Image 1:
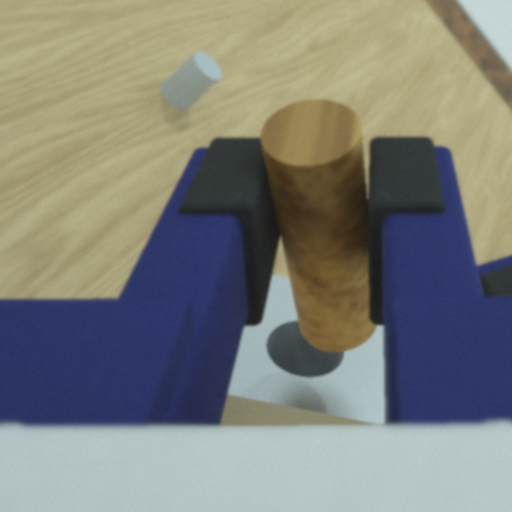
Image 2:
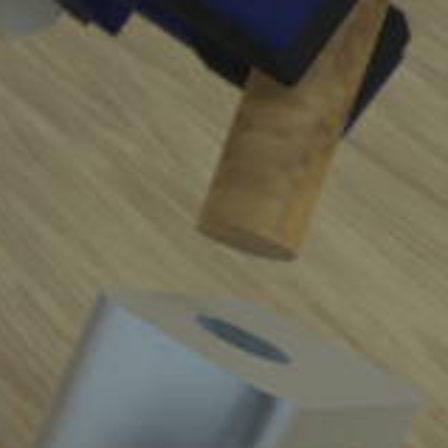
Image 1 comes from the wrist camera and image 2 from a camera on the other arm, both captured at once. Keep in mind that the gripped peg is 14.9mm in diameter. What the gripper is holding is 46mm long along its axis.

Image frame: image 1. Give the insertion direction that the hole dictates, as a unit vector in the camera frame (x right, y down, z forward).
[-0.19, 0.84, 0.51]
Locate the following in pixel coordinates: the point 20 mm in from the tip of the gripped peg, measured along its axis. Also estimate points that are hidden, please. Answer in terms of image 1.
[328, 247]
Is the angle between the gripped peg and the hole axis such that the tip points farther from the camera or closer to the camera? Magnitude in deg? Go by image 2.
17 degrees closer
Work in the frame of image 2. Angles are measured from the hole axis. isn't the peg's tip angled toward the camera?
yes
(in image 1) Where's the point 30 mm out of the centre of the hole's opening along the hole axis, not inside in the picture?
[329, 226]
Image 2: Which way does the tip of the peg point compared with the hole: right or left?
Right
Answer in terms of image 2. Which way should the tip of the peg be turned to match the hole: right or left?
Left
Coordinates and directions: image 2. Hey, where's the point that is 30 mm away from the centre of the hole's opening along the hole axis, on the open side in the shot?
[342, 143]
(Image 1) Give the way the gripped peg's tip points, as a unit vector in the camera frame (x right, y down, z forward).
[0.06, 0.72, 0.69]
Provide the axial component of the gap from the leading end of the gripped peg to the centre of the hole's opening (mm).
13
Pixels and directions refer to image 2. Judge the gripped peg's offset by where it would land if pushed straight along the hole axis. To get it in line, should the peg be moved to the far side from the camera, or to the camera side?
To the far side from the camera, 3 mm.
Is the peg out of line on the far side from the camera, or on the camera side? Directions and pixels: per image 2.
On the camera side, 3 mm.
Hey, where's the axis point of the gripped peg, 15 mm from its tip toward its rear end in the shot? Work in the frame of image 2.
[282, 140]
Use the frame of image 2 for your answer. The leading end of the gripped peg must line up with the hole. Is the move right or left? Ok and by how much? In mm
6 mm right
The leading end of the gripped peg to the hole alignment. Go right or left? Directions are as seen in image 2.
right
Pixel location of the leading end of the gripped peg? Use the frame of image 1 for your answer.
[338, 318]
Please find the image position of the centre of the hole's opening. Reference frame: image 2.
[242, 338]
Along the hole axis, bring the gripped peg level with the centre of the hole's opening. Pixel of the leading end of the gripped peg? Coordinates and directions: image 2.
[204, 324]
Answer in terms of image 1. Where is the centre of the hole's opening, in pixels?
[305, 347]
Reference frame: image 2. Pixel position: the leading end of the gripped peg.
[245, 242]
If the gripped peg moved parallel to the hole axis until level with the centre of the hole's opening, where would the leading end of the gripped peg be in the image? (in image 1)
[327, 367]
